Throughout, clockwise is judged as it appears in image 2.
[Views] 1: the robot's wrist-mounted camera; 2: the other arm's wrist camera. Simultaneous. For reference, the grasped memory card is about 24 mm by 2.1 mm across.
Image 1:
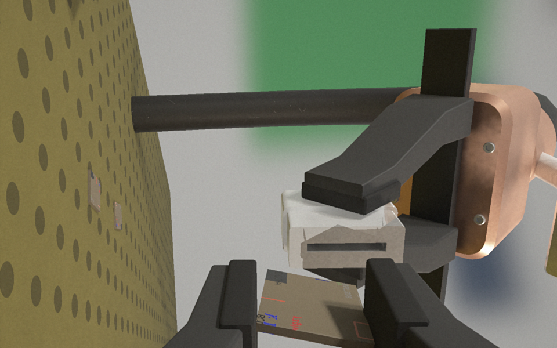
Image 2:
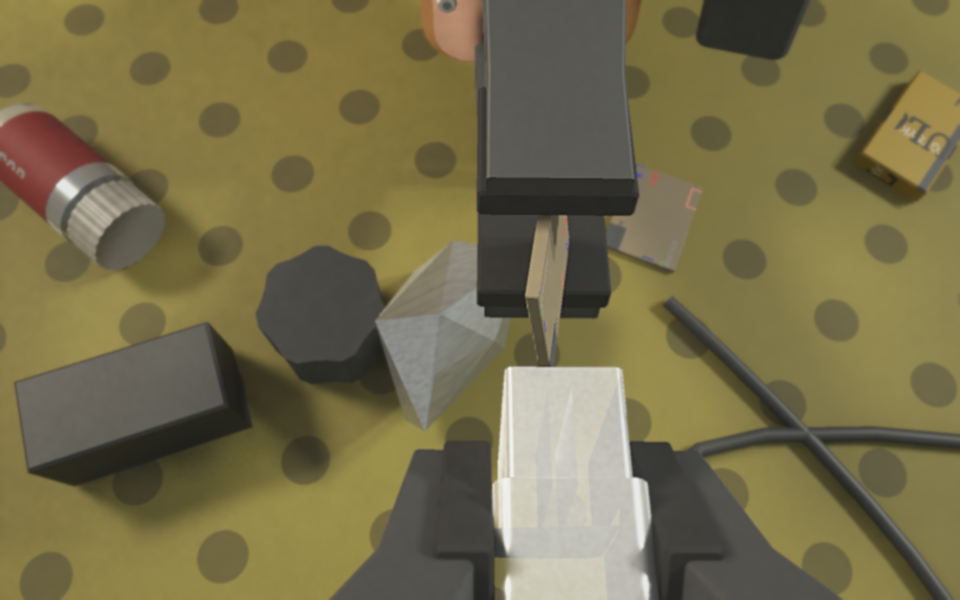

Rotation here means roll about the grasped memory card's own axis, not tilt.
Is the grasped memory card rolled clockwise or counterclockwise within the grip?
counterclockwise
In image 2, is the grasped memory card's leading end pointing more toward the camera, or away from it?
toward
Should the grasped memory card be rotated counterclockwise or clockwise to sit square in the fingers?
clockwise
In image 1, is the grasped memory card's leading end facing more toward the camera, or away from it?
away
